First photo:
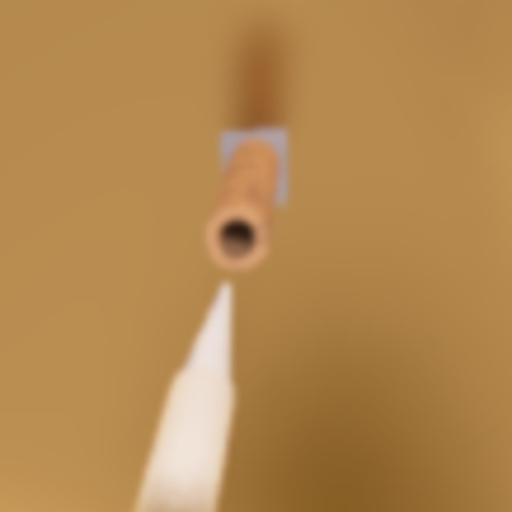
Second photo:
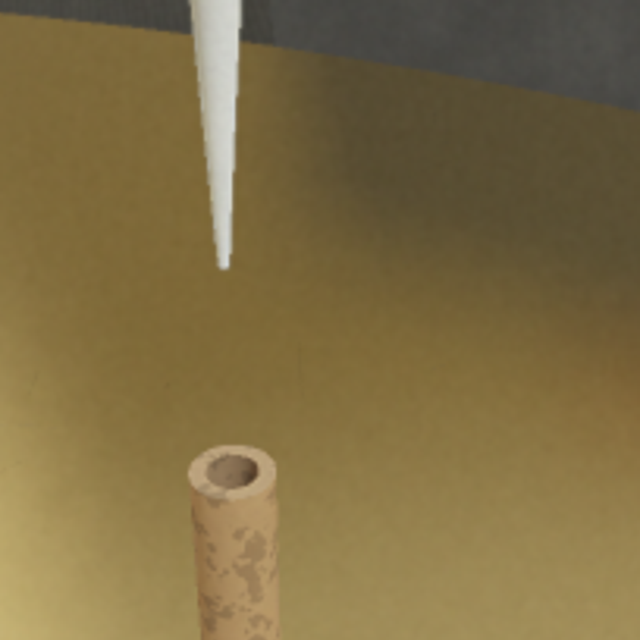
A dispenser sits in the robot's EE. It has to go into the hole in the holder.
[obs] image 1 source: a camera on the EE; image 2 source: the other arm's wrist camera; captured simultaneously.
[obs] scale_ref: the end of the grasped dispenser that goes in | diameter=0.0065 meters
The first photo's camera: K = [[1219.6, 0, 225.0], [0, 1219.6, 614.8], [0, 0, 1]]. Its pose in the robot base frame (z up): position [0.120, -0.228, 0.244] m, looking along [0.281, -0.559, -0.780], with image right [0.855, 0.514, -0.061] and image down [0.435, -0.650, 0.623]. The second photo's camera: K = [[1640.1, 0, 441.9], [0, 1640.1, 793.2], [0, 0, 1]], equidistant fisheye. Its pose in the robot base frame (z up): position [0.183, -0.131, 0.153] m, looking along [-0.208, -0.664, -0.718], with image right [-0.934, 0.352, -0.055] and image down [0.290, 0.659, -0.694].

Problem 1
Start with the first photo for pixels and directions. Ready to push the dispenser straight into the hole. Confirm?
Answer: Yes. It's lined up and straight, so slide it straight in.
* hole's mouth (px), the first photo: x=237, y=238
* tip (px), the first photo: x=226, y=288
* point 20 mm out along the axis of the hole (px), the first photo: x=230, y=269
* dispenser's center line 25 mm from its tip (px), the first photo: x=214, y=341
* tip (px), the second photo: x=223, y=265
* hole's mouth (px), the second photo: x=232, y=471
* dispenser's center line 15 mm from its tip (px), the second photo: x=219, y=151
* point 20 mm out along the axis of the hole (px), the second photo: x=227, y=343
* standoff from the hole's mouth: 31.2 mm
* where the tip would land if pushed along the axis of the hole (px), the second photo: x=232, y=472
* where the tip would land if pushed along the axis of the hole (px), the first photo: x=238, y=237

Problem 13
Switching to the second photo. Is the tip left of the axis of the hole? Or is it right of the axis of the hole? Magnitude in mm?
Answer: 0.0 mm
